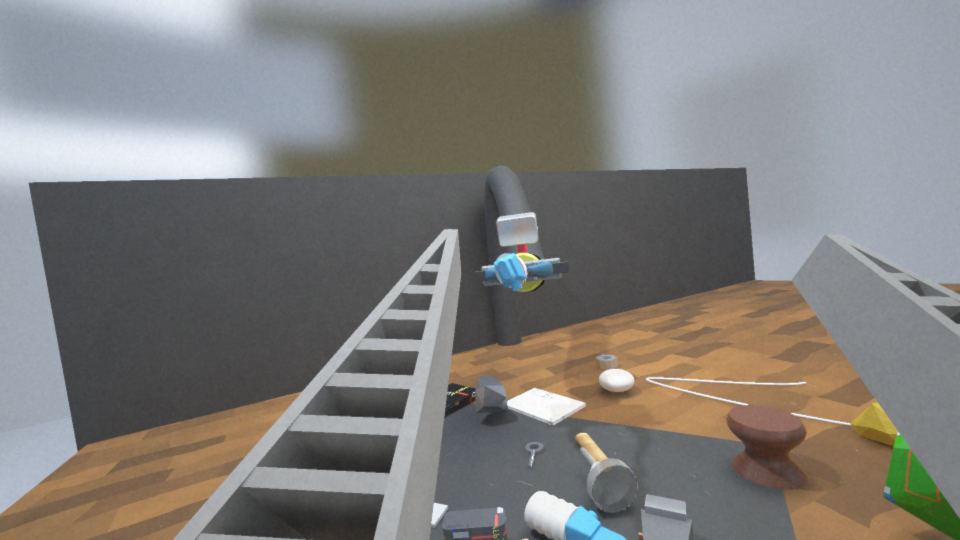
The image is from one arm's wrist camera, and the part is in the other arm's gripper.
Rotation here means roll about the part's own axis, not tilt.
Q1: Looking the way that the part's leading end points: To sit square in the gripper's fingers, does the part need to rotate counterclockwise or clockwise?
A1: counterclockwise
